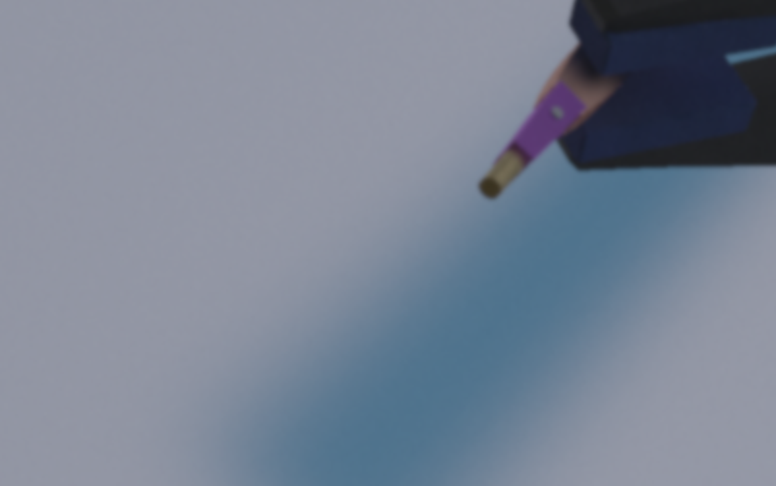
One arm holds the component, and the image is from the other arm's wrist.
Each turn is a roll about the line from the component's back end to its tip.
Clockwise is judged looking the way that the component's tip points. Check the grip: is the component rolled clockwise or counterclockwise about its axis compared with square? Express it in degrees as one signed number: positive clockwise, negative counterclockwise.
-21

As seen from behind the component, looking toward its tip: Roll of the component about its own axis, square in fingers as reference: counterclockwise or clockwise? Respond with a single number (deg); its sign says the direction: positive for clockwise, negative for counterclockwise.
-21

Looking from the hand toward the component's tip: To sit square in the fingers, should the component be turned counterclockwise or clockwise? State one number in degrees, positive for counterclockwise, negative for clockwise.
-21

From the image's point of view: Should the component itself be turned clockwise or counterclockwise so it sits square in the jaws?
counterclockwise
